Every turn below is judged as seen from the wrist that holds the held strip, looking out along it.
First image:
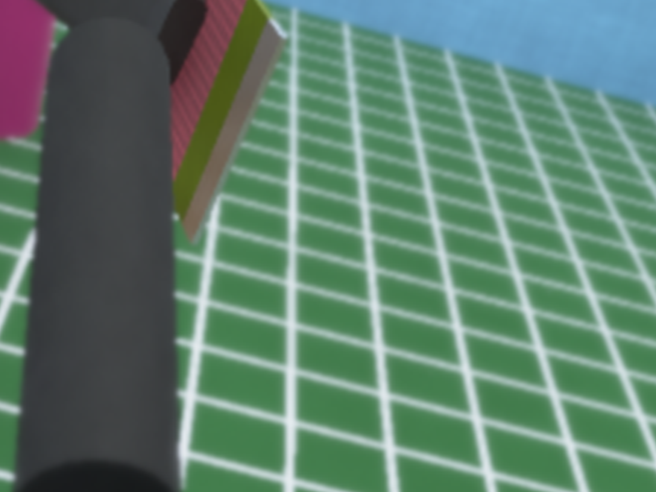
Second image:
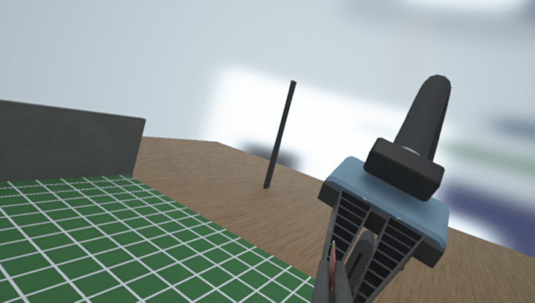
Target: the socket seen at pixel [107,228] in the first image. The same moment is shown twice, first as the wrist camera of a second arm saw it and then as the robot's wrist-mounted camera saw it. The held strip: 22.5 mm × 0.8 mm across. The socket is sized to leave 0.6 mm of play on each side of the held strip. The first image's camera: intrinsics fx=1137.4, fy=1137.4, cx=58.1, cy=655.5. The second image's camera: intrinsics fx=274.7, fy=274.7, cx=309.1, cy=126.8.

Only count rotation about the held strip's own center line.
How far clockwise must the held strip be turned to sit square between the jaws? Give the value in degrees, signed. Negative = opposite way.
-9
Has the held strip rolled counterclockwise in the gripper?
No
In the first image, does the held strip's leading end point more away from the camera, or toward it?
Toward
